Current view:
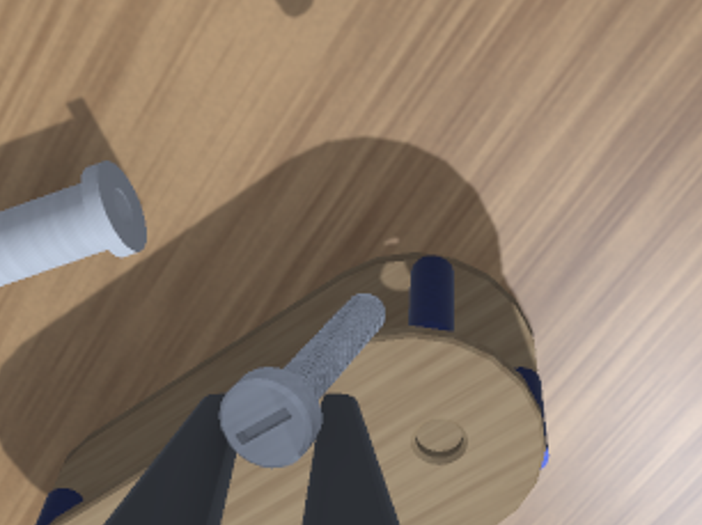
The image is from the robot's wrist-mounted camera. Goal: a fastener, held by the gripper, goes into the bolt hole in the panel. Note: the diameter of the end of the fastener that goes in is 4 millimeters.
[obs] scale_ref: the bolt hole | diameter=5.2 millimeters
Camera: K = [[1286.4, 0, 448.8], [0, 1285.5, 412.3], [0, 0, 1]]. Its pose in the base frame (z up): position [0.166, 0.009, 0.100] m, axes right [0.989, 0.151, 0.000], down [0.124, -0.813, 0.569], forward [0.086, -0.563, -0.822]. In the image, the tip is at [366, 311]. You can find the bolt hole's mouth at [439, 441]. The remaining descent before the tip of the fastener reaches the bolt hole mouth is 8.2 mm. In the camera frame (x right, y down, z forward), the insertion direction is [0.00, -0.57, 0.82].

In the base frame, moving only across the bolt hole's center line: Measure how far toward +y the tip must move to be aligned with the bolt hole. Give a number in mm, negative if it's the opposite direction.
-20.0

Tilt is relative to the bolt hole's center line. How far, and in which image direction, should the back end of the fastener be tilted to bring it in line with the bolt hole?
15° to the right

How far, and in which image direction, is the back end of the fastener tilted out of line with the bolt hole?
15° to the left

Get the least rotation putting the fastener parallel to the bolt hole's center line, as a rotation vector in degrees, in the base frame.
[8, 16, 0]

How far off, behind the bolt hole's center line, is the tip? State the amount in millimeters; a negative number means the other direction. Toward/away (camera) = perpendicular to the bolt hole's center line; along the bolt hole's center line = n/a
-20.8

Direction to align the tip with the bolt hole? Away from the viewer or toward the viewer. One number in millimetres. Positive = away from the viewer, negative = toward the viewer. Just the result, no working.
20.8

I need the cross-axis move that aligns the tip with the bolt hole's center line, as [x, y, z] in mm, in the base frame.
[9.8, -20.0, 0.0]

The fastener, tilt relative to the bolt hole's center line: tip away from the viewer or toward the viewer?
Away

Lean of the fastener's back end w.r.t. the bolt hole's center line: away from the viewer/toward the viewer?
Toward

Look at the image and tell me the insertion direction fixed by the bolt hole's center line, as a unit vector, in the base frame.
[0.00, 0.00, -1.00]
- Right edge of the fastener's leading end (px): [386, 314]
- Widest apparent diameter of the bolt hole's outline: 48 px
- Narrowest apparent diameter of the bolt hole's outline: 38 px
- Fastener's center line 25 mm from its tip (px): [269, 419]
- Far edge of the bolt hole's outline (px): [437, 460]
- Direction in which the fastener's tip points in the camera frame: [0.25, -0.40, 0.88]
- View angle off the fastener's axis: 27 degrees
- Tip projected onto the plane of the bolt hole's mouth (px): [371, 270]
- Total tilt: 17 degrees
